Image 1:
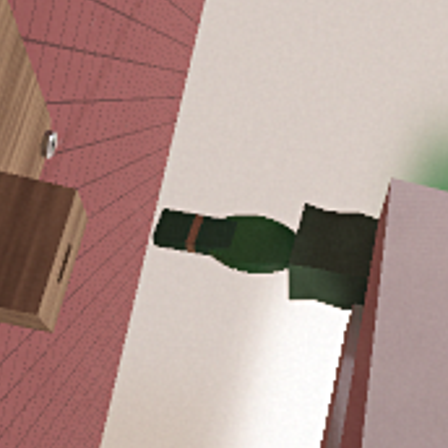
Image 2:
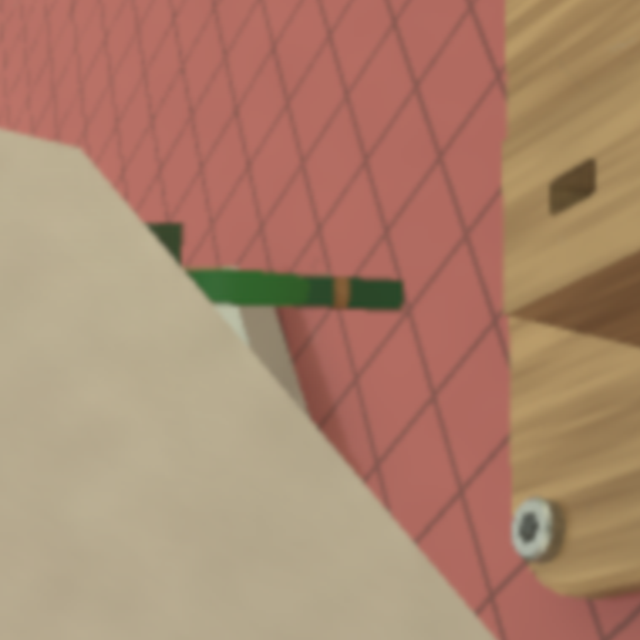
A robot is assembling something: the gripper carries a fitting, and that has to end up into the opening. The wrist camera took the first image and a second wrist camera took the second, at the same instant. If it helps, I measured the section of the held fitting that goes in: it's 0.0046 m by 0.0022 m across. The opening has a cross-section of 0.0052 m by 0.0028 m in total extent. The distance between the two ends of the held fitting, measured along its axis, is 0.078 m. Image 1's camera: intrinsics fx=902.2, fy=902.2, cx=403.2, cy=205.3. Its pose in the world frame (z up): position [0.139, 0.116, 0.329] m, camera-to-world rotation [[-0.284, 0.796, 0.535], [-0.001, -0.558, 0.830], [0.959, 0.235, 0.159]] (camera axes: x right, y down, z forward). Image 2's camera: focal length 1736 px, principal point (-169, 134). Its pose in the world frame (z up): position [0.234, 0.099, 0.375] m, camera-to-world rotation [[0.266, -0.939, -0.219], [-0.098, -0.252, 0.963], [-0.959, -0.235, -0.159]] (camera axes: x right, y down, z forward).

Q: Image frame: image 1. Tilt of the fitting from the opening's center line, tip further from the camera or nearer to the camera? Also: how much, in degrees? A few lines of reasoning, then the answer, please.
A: If it were straight, the fitting would be seen about 85° from end-on
It's seen about 75° from end-on
Its back end leans 85 - 75 = 10° nearer to the camera, so its tip points further from the camera
So: 10 degrees further
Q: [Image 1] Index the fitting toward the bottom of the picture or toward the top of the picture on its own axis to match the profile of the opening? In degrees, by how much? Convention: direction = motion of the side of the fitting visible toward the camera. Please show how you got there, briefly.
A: Across its tip, its midline runs from (152, 241) to (164, 212)
Matched to the opening, that would run from (153, 244) to (163, 209)
So it's rolled about 19° toward the top of the picture
So: 19 degrees down
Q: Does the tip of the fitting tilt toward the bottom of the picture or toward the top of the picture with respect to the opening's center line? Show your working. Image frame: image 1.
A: Tip at (158, 226)
20 mm back along its center line: (320, 255)
If it were straight, that would be at (319, 263)
The difference has a component of 7.1 px toward the top of the picture
At about 8.15 px/mm, that's 7.1 / 8.15 = 0.9 mm
Its back end leans asin(0.9 / 20) = 3° that way, so its tip points toward the bottom of the picture
So: down
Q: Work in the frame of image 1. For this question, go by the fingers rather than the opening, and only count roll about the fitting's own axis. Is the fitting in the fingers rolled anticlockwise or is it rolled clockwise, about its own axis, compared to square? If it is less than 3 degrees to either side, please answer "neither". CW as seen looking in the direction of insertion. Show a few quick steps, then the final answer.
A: Across its tip, its midline runs from (152, 241) to (164, 212)
Square in the fingers, that would run from (152, 234) to (164, 219)
So it's rolled about 30° anticlockwise
So: anticlockwise
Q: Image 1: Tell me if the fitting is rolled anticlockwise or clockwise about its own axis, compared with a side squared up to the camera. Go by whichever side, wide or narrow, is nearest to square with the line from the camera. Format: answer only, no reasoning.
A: clockwise
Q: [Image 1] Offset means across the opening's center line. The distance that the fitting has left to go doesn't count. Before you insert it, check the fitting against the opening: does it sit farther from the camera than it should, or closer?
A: Closer
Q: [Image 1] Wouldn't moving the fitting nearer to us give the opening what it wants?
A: No
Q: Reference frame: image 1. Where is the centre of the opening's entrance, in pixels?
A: (64, 263)
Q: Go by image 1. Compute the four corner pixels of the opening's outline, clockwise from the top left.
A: (69, 241), (71, 246), (59, 285), (57, 280)
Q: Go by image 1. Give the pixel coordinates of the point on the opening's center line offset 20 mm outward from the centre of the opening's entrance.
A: (221, 297)
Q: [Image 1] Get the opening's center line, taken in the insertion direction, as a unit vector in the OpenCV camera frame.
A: [-0.96, -0.23, -0.16]
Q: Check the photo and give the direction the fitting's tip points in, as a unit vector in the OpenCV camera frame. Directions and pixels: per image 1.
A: [-0.98, -0.18, 0.01]
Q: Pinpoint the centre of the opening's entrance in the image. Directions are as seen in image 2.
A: (572, 187)
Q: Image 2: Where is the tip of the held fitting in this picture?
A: (385, 294)
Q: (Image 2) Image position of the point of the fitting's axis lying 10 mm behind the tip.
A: (250, 288)
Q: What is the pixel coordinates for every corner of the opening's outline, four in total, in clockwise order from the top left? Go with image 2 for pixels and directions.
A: (548, 181), (595, 154), (597, 193), (549, 219)
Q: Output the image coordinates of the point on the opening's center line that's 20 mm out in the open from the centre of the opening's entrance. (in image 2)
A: (302, 117)
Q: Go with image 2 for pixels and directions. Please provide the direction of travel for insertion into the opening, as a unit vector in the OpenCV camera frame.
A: [0.96, 0.23, 0.16]
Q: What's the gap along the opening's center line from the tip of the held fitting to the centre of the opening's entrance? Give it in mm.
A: 10.8 mm
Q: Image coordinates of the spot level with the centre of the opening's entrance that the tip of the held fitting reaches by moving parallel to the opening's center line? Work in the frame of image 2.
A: (529, 329)
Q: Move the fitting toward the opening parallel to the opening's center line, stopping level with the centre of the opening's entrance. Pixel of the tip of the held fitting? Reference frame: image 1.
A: (68, 206)
